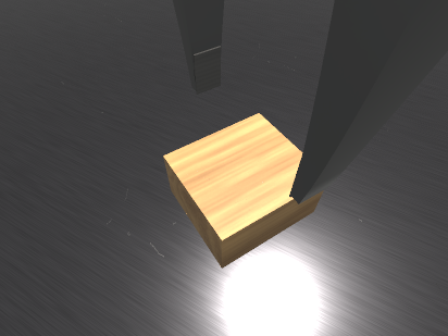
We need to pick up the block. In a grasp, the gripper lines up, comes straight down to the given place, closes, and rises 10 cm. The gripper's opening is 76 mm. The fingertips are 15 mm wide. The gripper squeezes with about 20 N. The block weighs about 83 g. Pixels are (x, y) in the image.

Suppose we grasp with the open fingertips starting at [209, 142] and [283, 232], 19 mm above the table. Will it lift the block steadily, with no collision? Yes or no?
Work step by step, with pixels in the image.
Way in: clear.
The fingers overlap it by 15 mm from their tips.
Width at the pads: 60 mm
Once gripped, the pads press on it head-on.
Weight: about 83 g
Center of mass: [241, 185], 1 mm horizontally from the middle of where it's gripped
The pads can hold that.
Answer: Yes
